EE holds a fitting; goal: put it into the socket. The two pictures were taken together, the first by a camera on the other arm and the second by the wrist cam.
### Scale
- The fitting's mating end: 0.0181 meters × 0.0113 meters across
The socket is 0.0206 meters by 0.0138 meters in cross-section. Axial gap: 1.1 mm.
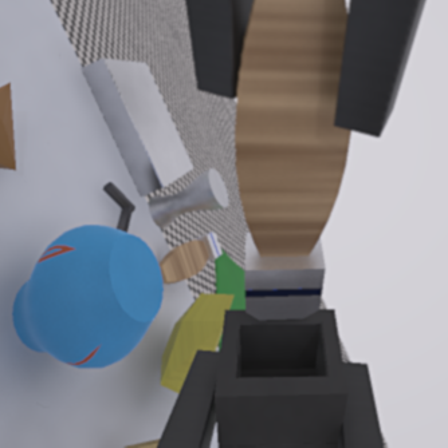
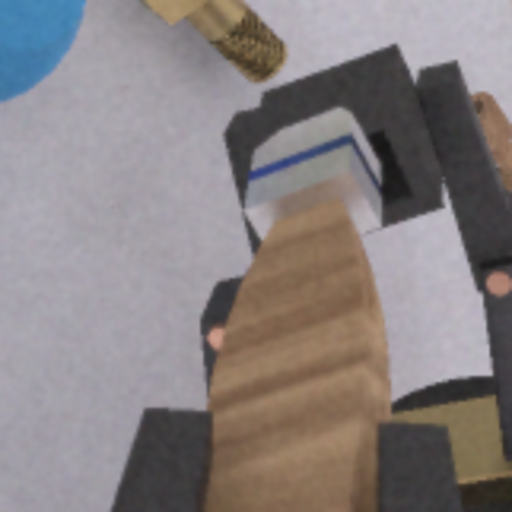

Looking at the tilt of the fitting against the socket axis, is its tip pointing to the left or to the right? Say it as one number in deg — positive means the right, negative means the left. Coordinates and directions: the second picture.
-3

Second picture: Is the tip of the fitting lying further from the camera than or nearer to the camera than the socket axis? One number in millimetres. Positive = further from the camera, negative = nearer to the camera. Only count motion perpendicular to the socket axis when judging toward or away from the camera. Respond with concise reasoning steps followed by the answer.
The second picture: tip at (319, 134), socket at (344, 181)
The first picture: tip at (280, 307), socket at (281, 348)
Let g be the gap along the axis, d the offset away from the second picture's camera, and s the offset to the right in the second picture
s ≈ -5.5 mm
In the second picture it looks -7.4 mm out along the axis: 0.54 g + 0.84 d + 0.02 s = -7.4
In the first picture it looks 9.5 mm out along the axis: 0.57 g - 0.73 d - 0.37 s = 9.5
Solving: g = 1.1 mm, d = -9.4 mm
Answer: -9.4

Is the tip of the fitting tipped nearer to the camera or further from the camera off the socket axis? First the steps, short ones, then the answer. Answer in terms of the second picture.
If it were straight, the fitting would be seen about 31° from end-on
It's seen about 35° from end-on
Its rear end leans 35 - 31 = 4° further from the camera, so its tip points nearer to the camera
Answer: nearer

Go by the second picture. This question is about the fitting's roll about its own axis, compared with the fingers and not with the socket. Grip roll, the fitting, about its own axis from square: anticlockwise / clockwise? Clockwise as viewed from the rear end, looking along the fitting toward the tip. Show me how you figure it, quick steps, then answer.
Across its tip, its midline runs from (290, 145) to (348, 122)
Square in the fingers, that would run from (287, 132) to (351, 135)
So it's rolled about 27° anticlockwise
Answer: anticlockwise
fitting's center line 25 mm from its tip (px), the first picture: (284, 240)
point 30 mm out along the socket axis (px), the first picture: (286, 255)
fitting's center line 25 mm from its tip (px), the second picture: (311, 232)
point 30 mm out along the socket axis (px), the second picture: (331, 296)
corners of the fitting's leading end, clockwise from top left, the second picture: (281, 129), (339, 107), (357, 138), (299, 160)
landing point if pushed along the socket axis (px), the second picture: (319, 130)
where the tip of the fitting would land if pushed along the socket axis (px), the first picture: (280, 310)

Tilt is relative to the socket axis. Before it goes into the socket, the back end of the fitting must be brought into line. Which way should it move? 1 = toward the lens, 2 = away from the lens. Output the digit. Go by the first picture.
2

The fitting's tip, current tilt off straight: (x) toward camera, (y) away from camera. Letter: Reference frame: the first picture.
y
